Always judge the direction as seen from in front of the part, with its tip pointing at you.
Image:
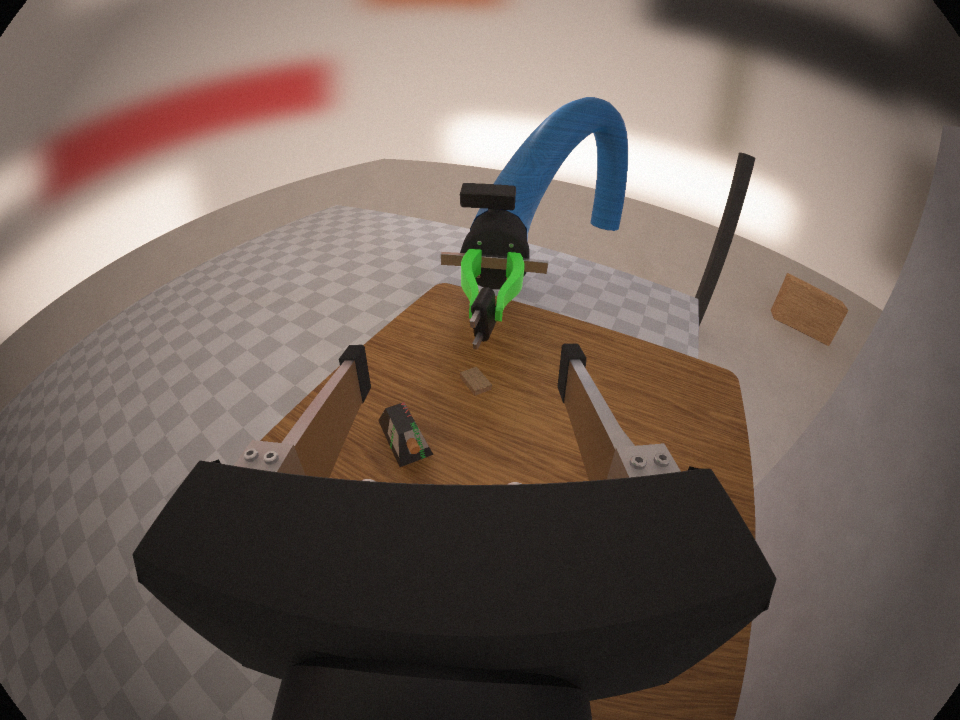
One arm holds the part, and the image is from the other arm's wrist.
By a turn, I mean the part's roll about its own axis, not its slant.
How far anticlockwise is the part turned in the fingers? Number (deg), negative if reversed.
+7.3
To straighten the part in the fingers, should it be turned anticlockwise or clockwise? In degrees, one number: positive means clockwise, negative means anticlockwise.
+7.3
